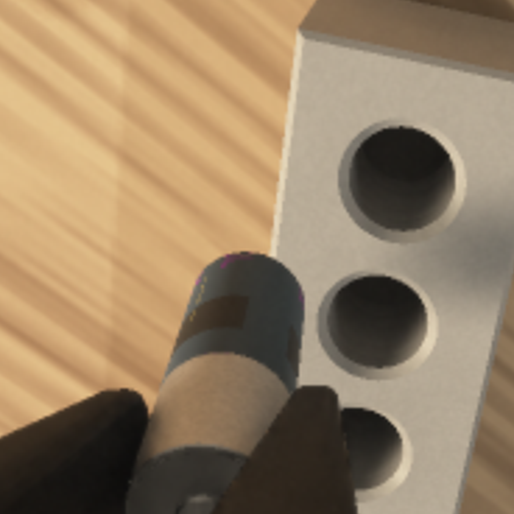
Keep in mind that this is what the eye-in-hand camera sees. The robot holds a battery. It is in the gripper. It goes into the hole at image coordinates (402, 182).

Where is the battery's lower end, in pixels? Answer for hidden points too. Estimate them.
(249, 303)
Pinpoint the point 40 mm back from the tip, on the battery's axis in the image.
(216, 458)
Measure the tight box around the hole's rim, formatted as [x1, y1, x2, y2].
[348, 128, 455, 234]
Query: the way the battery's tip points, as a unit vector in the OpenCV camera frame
[-0.11, -0.48, 0.87]
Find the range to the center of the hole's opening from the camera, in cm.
16.1 cm
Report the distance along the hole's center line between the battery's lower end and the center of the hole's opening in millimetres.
14.9 mm
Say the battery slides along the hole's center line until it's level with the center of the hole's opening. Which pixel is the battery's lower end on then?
(264, 263)
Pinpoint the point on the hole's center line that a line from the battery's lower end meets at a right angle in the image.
(399, 215)
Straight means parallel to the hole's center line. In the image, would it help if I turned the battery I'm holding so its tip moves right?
Yes
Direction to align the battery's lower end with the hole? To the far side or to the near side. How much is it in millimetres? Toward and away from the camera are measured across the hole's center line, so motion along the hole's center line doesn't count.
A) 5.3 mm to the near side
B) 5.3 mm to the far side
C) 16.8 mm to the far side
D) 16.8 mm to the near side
D
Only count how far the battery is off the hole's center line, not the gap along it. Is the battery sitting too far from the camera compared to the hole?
Yes
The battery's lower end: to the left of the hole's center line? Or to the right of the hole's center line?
left
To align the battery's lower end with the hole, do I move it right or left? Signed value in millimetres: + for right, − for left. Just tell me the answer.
15.5
